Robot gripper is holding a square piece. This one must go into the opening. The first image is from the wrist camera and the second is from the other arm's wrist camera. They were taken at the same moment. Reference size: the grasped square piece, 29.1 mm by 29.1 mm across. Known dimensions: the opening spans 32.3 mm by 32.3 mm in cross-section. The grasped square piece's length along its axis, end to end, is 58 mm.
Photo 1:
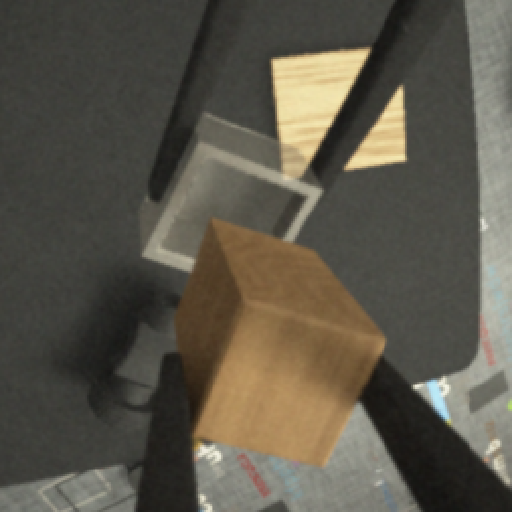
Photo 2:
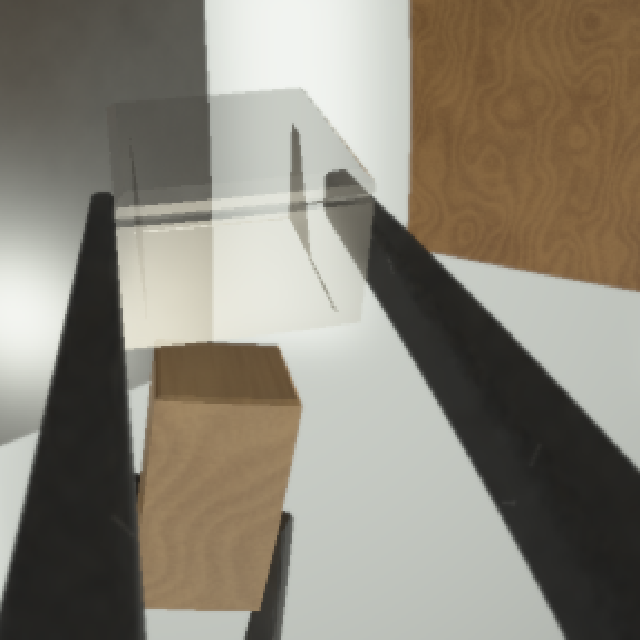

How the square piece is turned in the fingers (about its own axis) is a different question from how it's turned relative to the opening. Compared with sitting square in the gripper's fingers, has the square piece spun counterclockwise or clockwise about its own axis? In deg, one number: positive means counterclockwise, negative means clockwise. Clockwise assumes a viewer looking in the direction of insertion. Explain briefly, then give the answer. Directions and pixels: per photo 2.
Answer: Across its leading end, its midline runs from [159, 364] to [286, 370]
Square in the fingers, that would run from [163, 354] to [286, 380]
So it's rolled about 23° clockwise
So: -23
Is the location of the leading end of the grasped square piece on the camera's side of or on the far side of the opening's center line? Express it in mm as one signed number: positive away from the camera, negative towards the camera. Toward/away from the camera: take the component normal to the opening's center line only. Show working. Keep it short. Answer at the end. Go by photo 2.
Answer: Photo 2: leading end at [223, 368], opening at [226, 271]
Photo 1: leading end at [243, 284], opening at [232, 223]
Let g be the gap along the axis, d the offset away from photo 2's camera, and s the offset to the right in photo 2
s ≈ -0.2 mm
In photo 2 it looks 20.7 mm out along the axis: 0.83 g - 0.56 d = 20.7
In photo 1 it looks 16.1 mm out along the axis: 0.54 g + 0.72 d + 0.42 s = 16.1
Solving: g = 26.6 mm, d = 2.5 mm
So: 2.5
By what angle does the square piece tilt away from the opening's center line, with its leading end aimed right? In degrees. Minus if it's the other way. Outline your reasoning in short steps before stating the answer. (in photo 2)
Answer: Leading end at [223, 368]
50 mm back along its center line: [196, 549]
If it were straight, that would be at [218, 511]
The difference has a component of 19.4 px left
At about 4.1 px/mm, that's 19.4 / 4.1 = 4.7 mm
Its tail end leans asin(4.7 / 50) = 5° that way, so its leading end points right
So: 5
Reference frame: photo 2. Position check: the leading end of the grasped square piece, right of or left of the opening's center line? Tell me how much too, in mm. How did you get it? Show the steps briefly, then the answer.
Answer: Leading end at [223, 368], opening at [226, 271]
Gap along the axis ≈ 26.6 mm
Pushed straight in, it lands at [225, 264]
Its miss has a component of 1.1 px left
Scale that way ≈ 5.22 px/mm
Offset = 1.1 / 5.22 = 0.2 mm
So: 0.2 mm left
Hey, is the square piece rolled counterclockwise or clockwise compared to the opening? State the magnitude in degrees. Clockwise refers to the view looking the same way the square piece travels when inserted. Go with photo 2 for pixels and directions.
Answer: 5 degrees counterclockwise
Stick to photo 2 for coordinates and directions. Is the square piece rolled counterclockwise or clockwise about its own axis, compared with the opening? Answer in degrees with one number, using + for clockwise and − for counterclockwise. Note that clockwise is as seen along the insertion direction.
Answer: -5
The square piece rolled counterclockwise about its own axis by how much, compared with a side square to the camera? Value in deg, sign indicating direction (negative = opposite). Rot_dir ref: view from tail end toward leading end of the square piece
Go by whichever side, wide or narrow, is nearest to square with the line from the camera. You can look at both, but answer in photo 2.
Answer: -8
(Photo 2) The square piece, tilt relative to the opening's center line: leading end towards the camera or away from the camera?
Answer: Away
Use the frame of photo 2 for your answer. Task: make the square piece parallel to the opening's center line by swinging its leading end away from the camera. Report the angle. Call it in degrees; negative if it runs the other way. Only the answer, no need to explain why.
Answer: -16
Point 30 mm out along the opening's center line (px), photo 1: [249, 284]
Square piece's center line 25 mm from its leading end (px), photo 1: [259, 321]
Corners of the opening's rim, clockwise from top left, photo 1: [206, 159], [305, 197], [254, 281], [159, 249]
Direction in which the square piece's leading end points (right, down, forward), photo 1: [0.03, -0.29, 0.96]
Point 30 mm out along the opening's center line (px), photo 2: [224, 387]
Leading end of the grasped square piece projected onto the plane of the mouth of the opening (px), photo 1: [229, 230]
